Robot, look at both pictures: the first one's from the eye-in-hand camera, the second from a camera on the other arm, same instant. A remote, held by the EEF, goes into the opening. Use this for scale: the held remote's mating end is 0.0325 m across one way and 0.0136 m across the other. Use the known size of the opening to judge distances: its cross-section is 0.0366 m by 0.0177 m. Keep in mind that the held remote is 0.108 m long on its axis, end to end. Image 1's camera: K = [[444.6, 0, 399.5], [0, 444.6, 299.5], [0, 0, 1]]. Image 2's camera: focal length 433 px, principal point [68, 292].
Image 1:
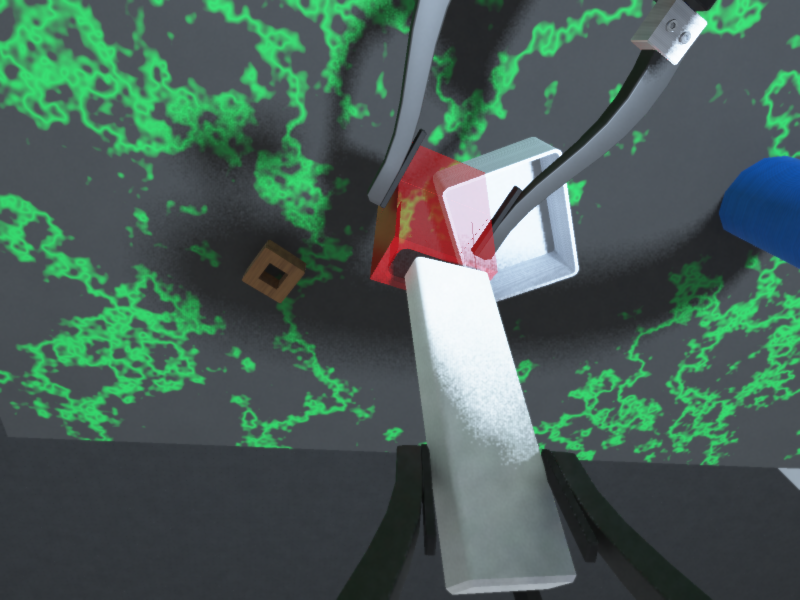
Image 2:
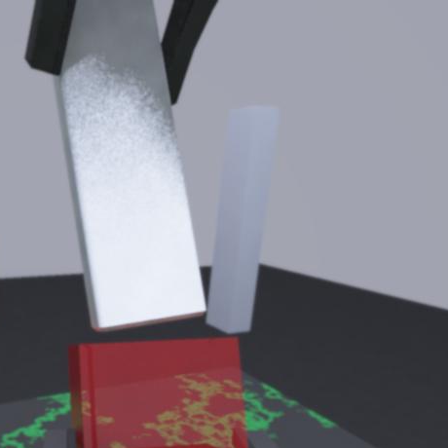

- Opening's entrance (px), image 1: [432, 275]
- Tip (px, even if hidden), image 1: [445, 273]
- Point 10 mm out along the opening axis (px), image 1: [432, 293]
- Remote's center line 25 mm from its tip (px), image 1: [456, 322]
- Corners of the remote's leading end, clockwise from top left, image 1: [418, 256], [484, 272], [471, 289], [407, 275]
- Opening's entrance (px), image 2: [145, 341]
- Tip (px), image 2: [148, 323]
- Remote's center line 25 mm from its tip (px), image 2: [134, 241]
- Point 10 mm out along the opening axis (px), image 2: [143, 310]
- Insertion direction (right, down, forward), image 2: [0.05, 0.99, -0.13]
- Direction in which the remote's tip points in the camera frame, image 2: [0.15, 0.99, -0.04]
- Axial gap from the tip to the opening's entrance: 0.005 m
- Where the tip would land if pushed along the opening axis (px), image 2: [149, 341]
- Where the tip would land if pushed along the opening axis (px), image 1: [445, 263]
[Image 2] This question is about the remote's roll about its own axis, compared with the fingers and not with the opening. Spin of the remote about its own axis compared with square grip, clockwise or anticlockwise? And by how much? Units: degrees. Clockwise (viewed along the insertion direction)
Clockwise, 21 degrees
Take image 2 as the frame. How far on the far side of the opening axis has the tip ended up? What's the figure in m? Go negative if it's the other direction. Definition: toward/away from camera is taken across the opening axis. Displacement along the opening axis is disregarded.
-0.009
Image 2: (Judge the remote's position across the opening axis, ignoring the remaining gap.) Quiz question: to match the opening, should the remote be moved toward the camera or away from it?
Away from it
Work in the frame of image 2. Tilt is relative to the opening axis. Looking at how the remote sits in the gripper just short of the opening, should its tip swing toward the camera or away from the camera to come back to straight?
Its tip should swing 6° toward the camera.
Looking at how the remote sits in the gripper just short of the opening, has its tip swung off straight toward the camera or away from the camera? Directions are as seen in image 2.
Its tip has swung 6° away from the camera.
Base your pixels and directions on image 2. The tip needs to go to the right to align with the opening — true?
No
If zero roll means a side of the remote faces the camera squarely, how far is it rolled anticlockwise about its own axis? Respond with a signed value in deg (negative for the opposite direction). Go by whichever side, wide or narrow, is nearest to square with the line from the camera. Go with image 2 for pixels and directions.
18
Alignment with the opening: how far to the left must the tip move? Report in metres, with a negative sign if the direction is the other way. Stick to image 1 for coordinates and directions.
0.006
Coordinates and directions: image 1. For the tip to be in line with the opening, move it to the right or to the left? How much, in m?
Left, 0.006 m
